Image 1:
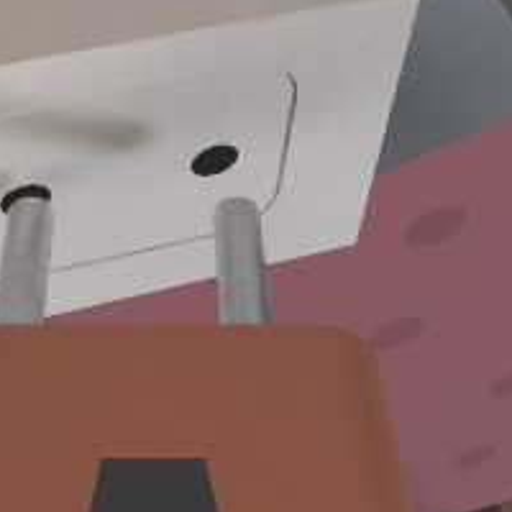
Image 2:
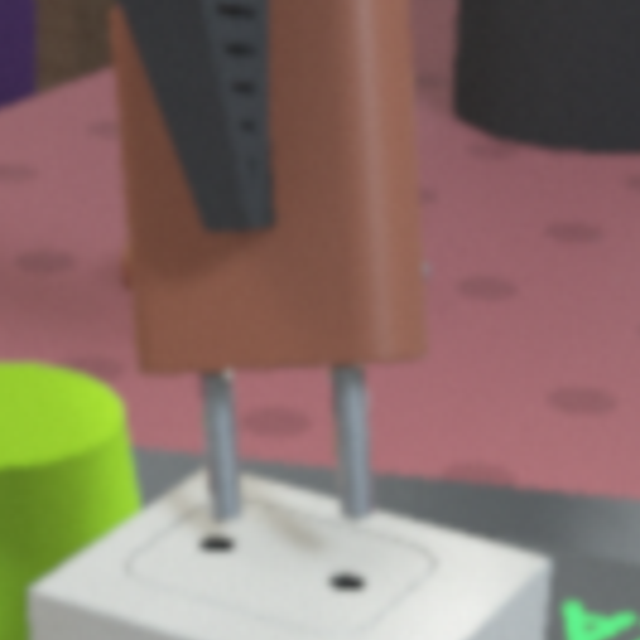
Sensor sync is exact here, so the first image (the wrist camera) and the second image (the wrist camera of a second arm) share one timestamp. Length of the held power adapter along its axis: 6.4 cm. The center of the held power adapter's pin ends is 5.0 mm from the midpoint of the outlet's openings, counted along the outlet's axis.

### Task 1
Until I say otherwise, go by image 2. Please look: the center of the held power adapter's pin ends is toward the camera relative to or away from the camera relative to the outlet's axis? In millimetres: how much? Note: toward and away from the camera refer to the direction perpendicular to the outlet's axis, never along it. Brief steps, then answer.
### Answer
Image 2: leading end at (291, 519), outlet at (281, 563)
Image 1: leading end at (134, 211), outlet at (122, 180)
Let g be the gap along the axis, d the offset away from image 2's camera, and s the offset to the right in image 2
s ≈ 1.0 mm
In image 2 it looks 5.5 mm out along the axis: 0.89 g + 0.46 d = 5.5
In image 1 it looks 3.0 mm out along the axis: 0.84 g - 0.51 d - 0.17 s = 3.0
Solving: g = 5.1 mm, d = 2.1 mm
Answer: Away, 2.1 mm
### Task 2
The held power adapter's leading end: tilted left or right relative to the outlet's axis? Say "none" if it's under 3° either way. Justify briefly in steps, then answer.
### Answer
Leading end at (291, 519)
30 mm back along its center line: (274, 277)
If it were straight, that would be at (298, 292)
The difference has a component of 25.1 px left
At about 8.2 px/mm, that's 25.1 / 8.2 = 3.1 mm
Its back end leans asin(3.1 / 30) = 6° that way, so its leading end points right
Answer: Right
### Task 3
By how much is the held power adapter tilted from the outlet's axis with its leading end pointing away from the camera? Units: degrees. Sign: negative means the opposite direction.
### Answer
-21
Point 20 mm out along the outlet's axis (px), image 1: (178, 381)
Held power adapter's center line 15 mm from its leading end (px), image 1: (131, 343)
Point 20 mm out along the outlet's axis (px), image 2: (286, 416)
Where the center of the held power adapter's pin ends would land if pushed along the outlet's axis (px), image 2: (289, 555)
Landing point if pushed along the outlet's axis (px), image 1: (121, 166)
